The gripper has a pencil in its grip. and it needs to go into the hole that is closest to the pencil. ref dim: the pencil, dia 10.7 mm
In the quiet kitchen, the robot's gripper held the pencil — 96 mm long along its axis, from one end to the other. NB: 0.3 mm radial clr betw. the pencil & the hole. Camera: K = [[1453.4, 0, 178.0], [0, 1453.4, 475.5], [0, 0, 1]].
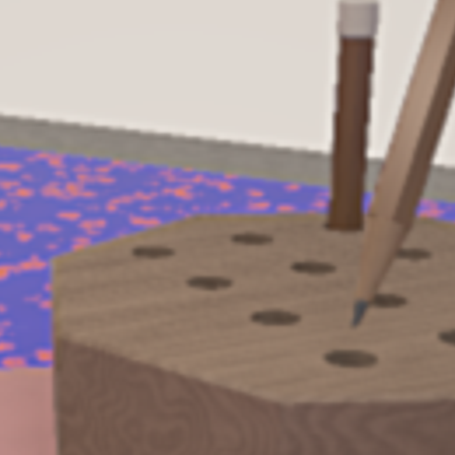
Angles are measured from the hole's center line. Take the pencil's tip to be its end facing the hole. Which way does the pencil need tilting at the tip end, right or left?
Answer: Right

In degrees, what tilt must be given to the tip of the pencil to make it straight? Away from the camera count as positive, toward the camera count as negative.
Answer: +32°

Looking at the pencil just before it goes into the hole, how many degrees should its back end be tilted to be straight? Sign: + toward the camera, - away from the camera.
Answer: +32°
